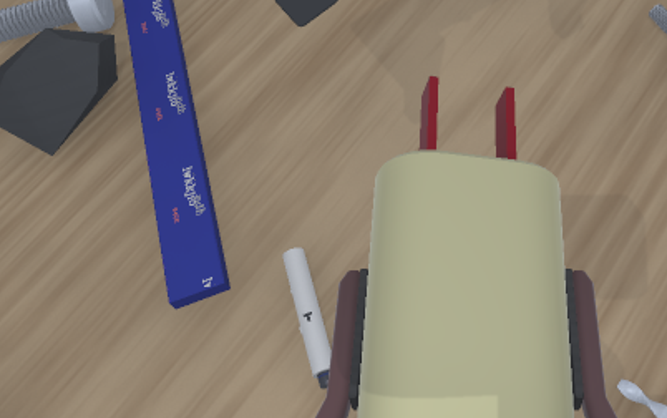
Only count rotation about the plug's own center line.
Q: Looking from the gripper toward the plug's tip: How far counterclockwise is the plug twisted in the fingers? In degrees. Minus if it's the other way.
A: -14

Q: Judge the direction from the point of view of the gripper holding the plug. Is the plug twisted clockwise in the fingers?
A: Yes

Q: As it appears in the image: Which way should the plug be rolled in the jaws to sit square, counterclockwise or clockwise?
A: Counterclockwise
